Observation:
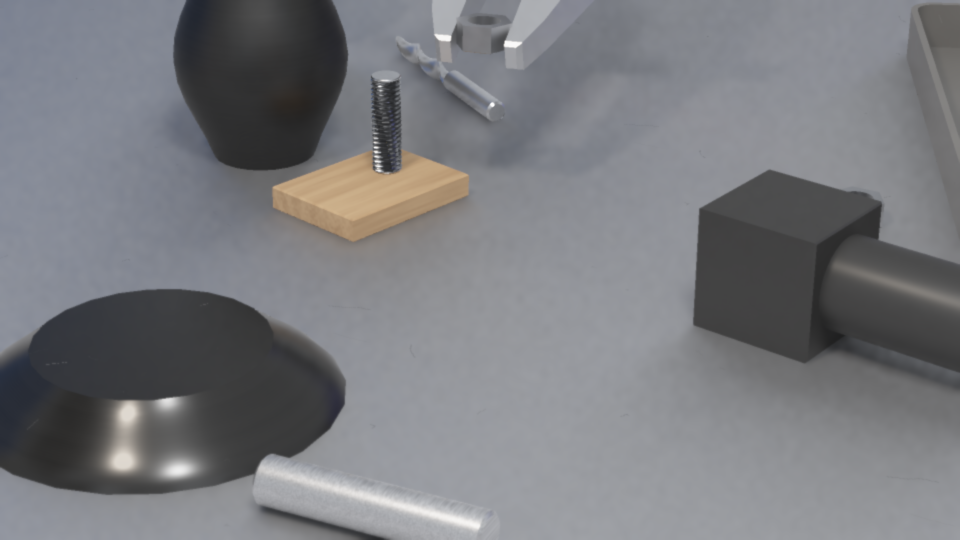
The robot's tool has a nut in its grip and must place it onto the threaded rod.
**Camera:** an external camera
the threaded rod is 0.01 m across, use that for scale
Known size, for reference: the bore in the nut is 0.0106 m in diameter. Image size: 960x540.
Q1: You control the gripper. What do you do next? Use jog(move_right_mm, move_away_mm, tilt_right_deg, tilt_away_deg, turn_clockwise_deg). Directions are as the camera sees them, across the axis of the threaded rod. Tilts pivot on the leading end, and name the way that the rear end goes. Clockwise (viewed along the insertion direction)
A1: jog(-31.4, 7.4, -1, -3, 0)
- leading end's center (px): [483, 46]
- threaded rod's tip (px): [385, 75]
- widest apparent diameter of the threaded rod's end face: 30 px
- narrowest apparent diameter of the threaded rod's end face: 10 px
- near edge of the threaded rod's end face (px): [385, 80]
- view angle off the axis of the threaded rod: 70°
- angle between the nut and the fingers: 71°
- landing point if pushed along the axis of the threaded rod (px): [483, 82]
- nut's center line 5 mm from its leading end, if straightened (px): [483, 31]
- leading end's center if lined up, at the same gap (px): [385, 39]
